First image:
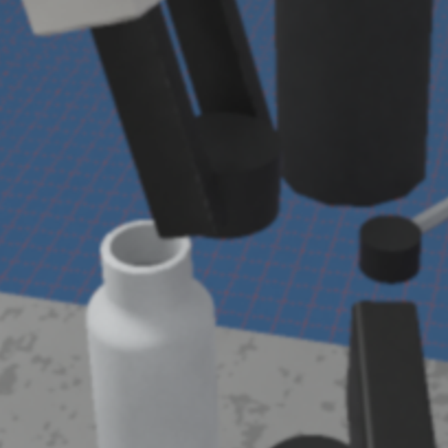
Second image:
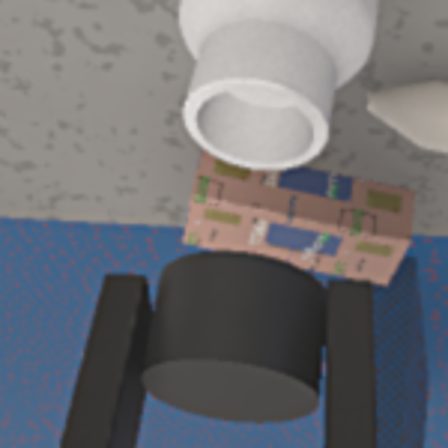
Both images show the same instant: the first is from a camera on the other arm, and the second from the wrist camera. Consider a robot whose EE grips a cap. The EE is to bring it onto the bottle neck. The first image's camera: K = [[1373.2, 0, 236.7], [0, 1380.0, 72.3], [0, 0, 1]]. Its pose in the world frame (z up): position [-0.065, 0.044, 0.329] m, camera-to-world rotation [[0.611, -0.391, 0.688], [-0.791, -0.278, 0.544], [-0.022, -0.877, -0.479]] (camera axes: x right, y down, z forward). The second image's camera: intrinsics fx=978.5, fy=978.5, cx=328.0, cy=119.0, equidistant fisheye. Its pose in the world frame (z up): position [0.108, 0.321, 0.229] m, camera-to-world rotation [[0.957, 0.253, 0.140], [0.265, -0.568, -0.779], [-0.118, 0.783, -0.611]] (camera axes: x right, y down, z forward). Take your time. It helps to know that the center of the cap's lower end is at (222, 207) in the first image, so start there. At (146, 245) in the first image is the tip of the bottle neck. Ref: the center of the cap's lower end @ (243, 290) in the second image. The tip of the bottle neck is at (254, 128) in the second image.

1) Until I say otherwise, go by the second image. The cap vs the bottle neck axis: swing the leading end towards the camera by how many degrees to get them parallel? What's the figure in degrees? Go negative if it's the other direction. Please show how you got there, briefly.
Leading end at (243, 290)
10 mm back along its center line: (235, 354)
If it were straight, that would be at (232, 353)
The difference has a component of 0.7 px further from the camera
At about 2.83 px/mm, that's 0.7 / 2.83 = 0.2 mm
Its rear end leans asin(0.2 / 10) = 1° that way, so its leading end points nearer to the camera
So: -1

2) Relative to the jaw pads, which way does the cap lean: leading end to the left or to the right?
Right

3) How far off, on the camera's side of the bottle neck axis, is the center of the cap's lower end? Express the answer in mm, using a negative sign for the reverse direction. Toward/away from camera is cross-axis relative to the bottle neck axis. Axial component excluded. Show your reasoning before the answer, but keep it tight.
The second image: leading end at (243, 290), bottle neck at (254, 128)
The first image: leading end at (222, 207), bottle neck at (146, 245)
Let g be the gap along the axis, d the offset away from the second image's camera, and s the offset to the right in the second image
s ≈ 2.8 mm
In the second image it looks 22.9 mm out along the axis: 0.81 g + 0.59 d - 0.01 s = 22.9
In the first image it looks 6.7 mm out along the axis: 0.81 g - 0.35 d + 0.46 s = 6.7
Solving: g = 14.7 mm, d = 18.6 mm
So: -18.6

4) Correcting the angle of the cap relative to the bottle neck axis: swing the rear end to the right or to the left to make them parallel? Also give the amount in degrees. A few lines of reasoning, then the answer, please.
Leading end at (243, 290)
10 mm back along its center line: (235, 354)
If it were straight, that would be at (232, 353)
The difference has a component of 3.0 px to the right
At about 7.25 px/mm, that's 3.0 / 7.25 = 0.4 mm
Its rear end leans asin(0.4 / 10) = 2° that way, so its leading end points to the left
So: 2° left

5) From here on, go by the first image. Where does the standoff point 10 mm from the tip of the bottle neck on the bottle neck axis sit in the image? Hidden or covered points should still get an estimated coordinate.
(143, 207)

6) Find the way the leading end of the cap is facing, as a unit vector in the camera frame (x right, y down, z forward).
[-0.02, 0.89, 0.46]

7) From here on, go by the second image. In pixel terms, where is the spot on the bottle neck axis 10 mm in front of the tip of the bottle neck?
(242, 189)

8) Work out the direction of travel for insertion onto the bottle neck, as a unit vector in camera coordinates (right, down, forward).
[0.12, -0.78, 0.61]

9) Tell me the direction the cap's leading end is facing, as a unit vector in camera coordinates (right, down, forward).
[0.08, -0.81, 0.59]

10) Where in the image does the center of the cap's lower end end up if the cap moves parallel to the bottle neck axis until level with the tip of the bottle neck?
(259, 204)

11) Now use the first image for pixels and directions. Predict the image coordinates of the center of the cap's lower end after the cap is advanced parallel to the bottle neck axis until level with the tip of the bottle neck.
(224, 264)

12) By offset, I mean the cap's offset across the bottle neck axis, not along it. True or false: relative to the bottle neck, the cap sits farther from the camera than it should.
False

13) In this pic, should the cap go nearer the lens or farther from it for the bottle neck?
Farther
